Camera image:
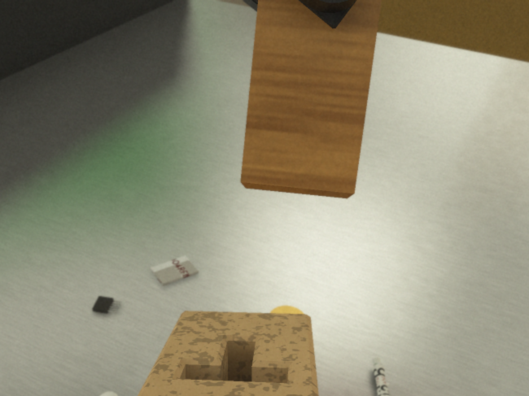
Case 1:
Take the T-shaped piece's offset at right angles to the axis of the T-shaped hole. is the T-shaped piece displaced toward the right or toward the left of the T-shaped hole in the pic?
toward the right
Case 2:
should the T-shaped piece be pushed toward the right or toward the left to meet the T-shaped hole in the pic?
toward the left
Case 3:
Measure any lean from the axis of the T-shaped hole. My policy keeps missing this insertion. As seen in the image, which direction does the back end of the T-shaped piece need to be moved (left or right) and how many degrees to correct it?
Left, 5.5 degrees
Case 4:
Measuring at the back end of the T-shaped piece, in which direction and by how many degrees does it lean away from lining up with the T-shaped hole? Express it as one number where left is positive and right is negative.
-5.5°
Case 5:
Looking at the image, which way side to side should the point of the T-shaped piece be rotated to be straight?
Right
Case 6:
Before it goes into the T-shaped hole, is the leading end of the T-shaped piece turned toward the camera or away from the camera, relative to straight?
toward
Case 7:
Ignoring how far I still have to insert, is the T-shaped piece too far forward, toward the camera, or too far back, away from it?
It's too far back.
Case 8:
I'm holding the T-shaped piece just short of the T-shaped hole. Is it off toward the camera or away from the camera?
It's off away from the camera.
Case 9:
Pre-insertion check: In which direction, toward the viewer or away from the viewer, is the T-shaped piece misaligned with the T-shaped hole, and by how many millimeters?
Away from the viewer, 4 mm
